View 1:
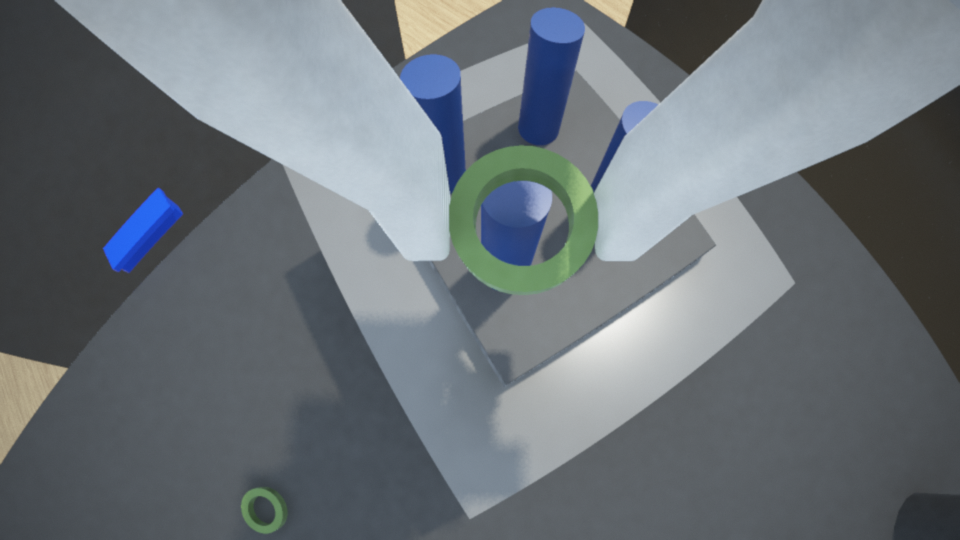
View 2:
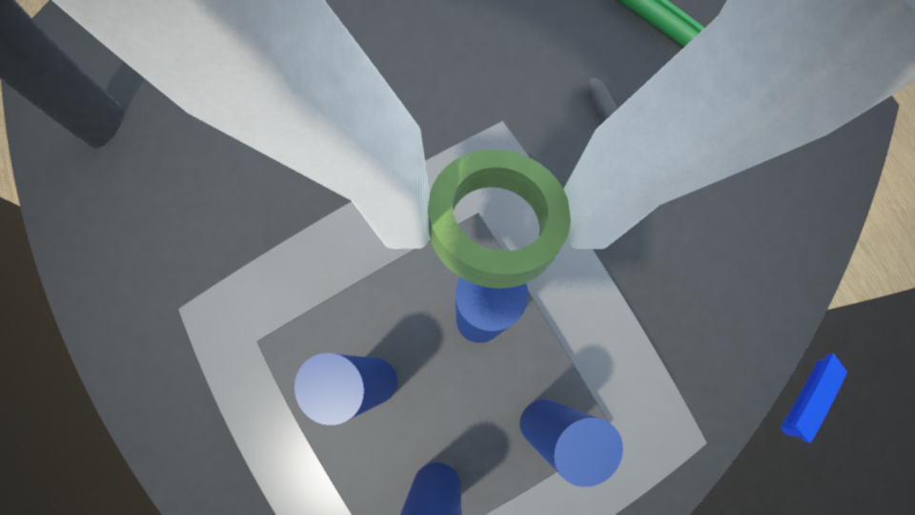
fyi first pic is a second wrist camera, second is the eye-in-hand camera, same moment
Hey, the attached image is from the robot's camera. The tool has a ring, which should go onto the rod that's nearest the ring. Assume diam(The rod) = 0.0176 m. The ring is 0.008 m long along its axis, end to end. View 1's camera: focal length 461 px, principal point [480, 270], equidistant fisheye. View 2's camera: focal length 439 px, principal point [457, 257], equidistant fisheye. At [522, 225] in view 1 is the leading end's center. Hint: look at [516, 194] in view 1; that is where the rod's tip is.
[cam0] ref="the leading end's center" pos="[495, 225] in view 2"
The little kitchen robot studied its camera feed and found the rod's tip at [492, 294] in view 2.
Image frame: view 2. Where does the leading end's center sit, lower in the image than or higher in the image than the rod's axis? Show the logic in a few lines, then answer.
Leading end at [495, 225], rod at [492, 294]
Gap along the axis ≈ 12.1 mm
Pushed straight on, it lands at [491, 240]
Its miss has a component of 53.9 px up in the image
Scale that way ≈ 4.03 px/mm
Offset = 53.9 / 4.03 = 13.4 mm
=> higher
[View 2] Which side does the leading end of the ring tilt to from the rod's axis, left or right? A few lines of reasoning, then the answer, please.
Leading end at [495, 225]
10 mm back along its center line: [502, 201]
If it were straight, that would be at [499, 209]
The difference has a component of 3.2 px right
At about 5.0 px/mm, that's 3.2 / 5.0 = 0.6 mm
Its back end leans asin(0.6 / 10) = 3° that way, so its leading end points left
=> left
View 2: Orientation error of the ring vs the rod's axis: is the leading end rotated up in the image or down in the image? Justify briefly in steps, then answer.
Leading end at [495, 225]
10 mm back along its center line: [502, 201]
If it were straight, that would be at [499, 209]
The difference has a component of 8.2 px up in the image
At about 4.7 px/mm, that's 8.2 / 4.7 = 1.7 mm
Its back end leans asin(1.7 / 10) = 10° that way, so its leading end points down in the image
=> down
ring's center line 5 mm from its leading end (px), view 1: [523, 219]
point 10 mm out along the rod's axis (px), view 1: [520, 175]
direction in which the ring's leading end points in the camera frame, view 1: [0.06, 0.13, 0.99]
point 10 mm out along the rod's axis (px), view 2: [495, 287]
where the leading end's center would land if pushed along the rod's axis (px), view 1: [518, 245]
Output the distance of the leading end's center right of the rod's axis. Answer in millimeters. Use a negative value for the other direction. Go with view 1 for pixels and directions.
2.6
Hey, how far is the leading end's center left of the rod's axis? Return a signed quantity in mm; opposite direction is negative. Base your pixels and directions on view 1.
-2.6
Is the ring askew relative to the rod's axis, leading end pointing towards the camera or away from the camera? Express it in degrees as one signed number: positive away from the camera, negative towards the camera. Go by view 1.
11
